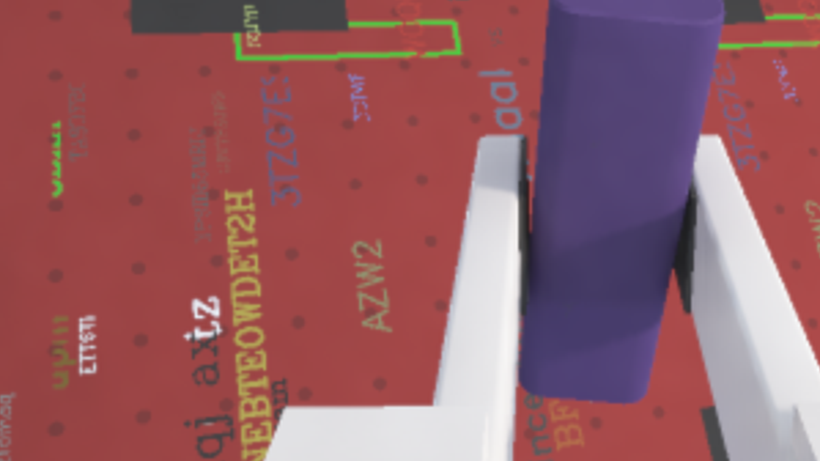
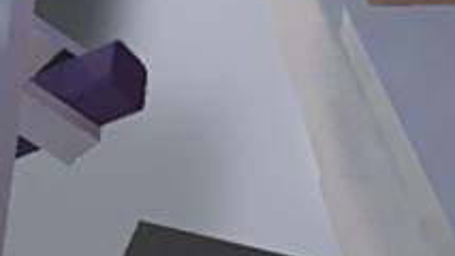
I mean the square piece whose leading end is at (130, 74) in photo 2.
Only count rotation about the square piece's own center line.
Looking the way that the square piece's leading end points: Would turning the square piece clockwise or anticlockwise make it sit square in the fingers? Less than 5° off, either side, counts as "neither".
neither
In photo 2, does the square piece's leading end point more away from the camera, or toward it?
toward
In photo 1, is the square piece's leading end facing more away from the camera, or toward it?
away
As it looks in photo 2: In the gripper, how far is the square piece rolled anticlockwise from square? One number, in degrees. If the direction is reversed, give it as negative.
3
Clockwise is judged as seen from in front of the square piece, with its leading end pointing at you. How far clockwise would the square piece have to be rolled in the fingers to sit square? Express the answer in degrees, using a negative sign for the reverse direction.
3
